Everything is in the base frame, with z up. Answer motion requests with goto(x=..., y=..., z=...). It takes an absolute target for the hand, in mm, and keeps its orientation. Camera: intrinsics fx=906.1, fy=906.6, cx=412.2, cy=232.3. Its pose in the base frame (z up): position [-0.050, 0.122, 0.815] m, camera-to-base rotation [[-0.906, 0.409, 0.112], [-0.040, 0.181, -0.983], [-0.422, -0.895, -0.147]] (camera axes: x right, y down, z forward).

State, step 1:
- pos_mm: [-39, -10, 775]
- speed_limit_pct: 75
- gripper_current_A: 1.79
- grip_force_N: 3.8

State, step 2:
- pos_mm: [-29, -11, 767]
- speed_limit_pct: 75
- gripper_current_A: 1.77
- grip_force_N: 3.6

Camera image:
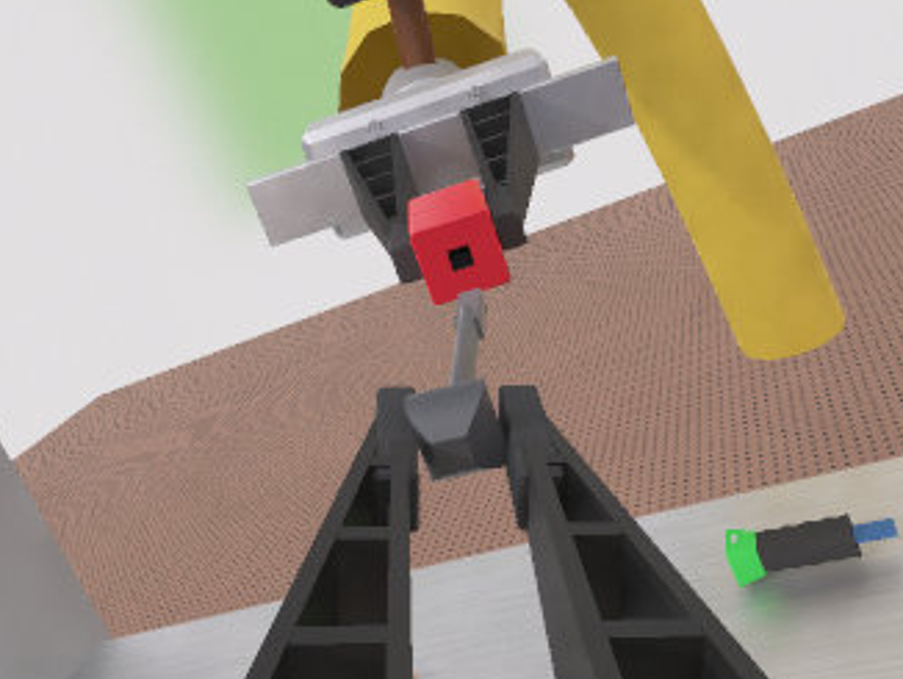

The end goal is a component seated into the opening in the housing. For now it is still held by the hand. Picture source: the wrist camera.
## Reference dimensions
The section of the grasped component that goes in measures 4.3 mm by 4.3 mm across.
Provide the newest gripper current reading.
1.77 A
